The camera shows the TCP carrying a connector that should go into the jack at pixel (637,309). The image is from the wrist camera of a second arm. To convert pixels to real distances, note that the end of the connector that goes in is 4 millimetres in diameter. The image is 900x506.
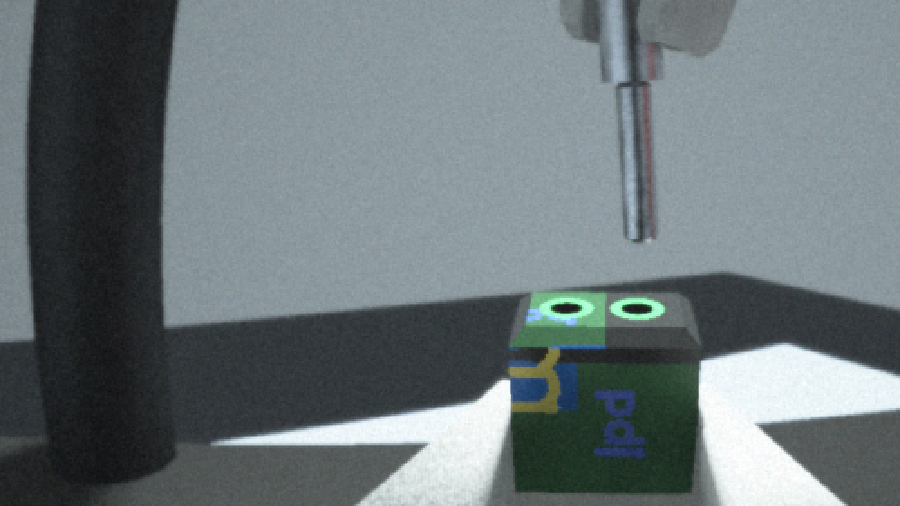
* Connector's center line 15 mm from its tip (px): (634, 107)
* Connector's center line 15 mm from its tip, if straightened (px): (643, 108)
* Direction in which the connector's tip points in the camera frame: [0.06, 0.97, 0.25]

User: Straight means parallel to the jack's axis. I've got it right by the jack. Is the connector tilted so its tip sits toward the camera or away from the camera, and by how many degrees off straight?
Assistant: Tip toward the camera, 4°

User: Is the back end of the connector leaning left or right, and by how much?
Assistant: Left, 4°

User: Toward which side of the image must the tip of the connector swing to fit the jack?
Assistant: Left
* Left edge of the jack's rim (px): (621, 308)

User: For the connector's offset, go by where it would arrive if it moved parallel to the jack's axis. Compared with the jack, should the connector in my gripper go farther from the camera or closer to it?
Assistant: It should go farther from the camera.
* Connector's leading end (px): (641, 239)
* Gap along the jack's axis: 16.9 mm
